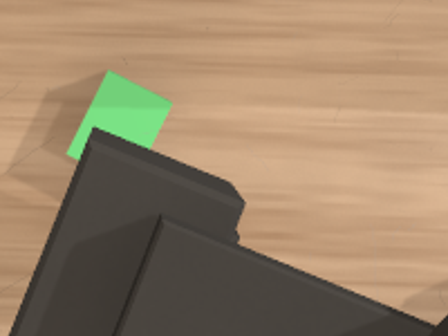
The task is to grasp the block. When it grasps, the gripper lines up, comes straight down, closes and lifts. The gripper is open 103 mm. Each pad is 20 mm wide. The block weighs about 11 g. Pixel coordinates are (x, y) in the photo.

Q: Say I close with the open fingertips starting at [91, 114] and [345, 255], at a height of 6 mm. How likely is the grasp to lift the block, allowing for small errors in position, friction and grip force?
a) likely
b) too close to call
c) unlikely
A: b
